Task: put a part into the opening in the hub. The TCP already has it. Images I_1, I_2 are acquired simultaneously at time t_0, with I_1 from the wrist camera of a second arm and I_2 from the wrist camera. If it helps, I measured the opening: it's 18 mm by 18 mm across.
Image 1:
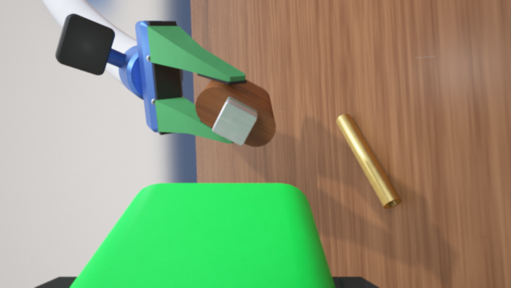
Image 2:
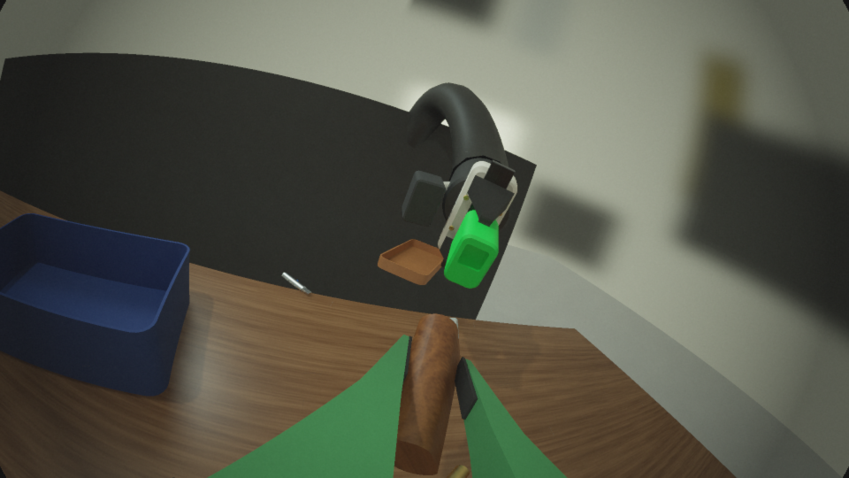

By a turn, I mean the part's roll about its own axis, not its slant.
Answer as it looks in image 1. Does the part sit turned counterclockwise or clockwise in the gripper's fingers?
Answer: Clockwise
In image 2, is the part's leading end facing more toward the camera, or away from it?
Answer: Away
